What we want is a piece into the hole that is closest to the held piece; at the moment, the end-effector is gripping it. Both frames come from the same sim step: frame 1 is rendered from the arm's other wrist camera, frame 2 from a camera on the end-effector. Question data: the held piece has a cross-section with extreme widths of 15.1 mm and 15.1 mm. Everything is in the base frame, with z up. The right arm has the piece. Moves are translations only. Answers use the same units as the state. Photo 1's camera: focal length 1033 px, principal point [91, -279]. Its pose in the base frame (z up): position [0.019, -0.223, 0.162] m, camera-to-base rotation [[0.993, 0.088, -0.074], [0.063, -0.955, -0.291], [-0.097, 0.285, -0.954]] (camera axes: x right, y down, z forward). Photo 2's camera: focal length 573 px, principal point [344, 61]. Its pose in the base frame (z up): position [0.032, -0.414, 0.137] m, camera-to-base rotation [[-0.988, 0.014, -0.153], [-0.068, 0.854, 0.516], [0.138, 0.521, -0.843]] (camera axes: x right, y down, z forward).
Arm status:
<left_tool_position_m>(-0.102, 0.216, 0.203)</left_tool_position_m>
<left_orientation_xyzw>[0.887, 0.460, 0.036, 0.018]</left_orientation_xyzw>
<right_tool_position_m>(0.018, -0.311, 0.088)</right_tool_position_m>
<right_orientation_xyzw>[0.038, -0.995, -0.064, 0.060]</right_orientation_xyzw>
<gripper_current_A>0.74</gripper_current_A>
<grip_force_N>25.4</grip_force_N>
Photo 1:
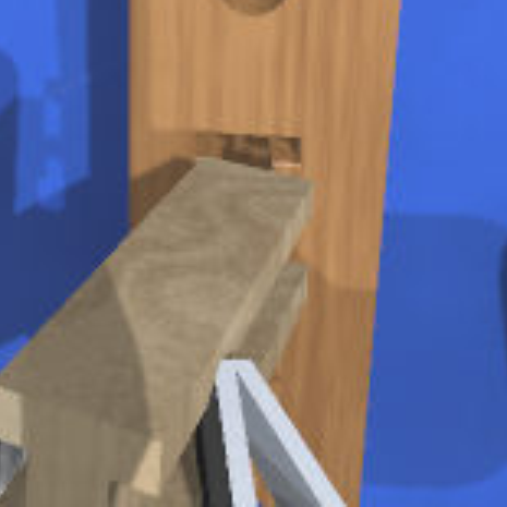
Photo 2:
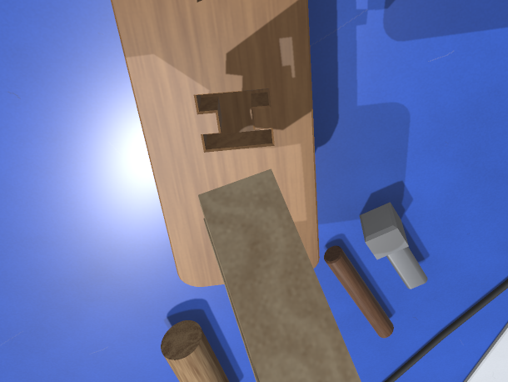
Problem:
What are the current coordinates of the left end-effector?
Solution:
(-0.102, 0.216, 0.203)
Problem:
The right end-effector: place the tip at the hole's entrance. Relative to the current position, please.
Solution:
(0.000, -0.007, -0.017)
